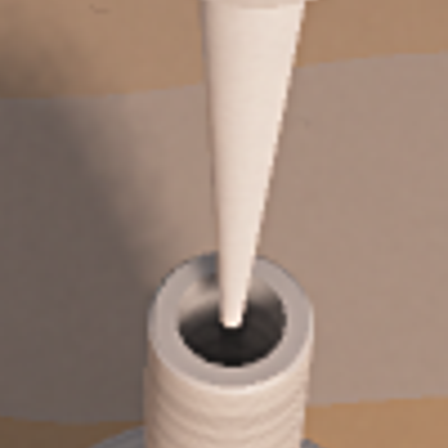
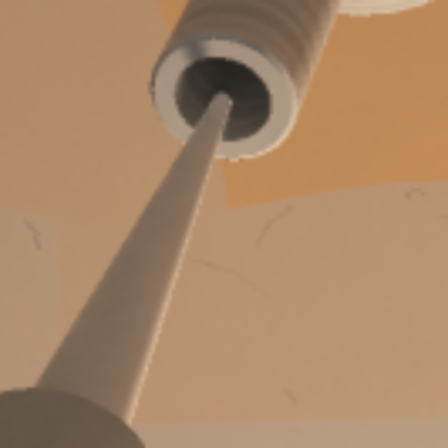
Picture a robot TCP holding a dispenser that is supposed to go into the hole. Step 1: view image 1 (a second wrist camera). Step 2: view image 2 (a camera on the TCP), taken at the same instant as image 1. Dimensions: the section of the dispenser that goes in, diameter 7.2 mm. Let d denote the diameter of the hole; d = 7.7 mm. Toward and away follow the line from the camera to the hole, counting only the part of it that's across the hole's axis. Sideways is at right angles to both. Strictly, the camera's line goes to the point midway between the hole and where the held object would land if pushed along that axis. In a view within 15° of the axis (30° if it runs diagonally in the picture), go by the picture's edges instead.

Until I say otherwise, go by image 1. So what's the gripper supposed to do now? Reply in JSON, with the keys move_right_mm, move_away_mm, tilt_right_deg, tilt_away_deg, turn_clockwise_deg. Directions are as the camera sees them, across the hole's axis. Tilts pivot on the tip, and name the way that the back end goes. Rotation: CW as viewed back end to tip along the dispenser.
{"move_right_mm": 0.0, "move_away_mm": 0.0, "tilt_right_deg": 0, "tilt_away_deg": 0, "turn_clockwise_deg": 0}
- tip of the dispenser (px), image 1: (231, 318)
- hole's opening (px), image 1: (231, 318)
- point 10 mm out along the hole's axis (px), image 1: (236, 243)
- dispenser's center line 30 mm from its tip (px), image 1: (246, 72)
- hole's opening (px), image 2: (222, 99)
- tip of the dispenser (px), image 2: (222, 101)
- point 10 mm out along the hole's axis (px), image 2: (192, 166)
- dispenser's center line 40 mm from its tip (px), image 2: (77, 416)
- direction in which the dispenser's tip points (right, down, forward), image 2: [0.02, -0.52, 0.85]
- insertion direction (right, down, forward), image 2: [0.02, -0.52, 0.86]
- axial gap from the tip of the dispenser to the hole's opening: 0 mm
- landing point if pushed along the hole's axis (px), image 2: (223, 100)
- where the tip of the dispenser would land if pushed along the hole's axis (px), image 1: (231, 319)
